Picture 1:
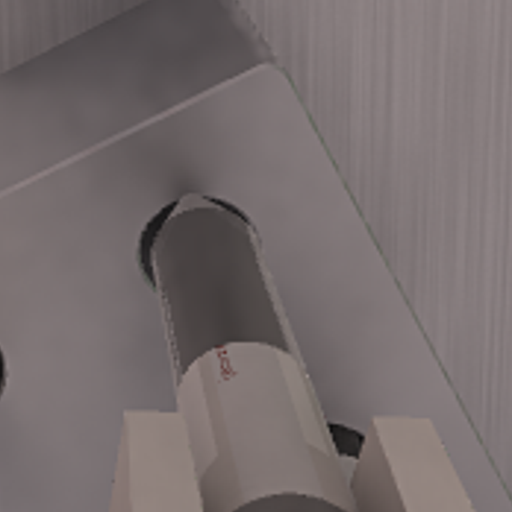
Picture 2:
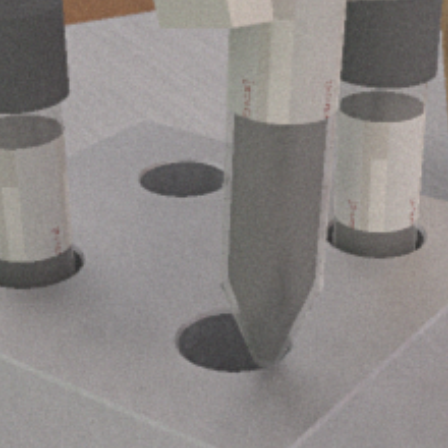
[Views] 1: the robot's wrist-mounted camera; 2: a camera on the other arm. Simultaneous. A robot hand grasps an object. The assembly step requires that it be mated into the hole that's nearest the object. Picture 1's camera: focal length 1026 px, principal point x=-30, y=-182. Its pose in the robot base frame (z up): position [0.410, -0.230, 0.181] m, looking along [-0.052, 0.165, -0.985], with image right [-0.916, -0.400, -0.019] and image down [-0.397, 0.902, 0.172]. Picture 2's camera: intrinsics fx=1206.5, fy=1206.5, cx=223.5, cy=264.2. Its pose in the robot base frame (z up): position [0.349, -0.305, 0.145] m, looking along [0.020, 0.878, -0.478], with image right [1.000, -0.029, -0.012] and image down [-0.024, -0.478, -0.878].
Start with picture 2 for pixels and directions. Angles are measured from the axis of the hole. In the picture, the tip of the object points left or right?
left
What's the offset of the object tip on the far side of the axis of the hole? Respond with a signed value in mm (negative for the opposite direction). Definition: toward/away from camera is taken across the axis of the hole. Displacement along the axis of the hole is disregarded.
-5.7
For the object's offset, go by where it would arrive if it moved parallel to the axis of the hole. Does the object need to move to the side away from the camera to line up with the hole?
Yes
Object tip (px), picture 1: x=192, y=204
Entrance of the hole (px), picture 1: x=199, y=253
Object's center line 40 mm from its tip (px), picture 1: x=257, y=444
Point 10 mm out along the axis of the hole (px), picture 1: x=215, y=302
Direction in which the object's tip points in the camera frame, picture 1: [0.07, -0.17, 0.98]
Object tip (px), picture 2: x=266, y=360
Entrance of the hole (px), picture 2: x=234, y=338
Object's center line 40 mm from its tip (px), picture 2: x=284, y=61
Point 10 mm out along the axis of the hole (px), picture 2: x=233, y=272
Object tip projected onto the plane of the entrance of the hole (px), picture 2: x=266, y=362
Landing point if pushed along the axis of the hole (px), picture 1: x=191, y=203
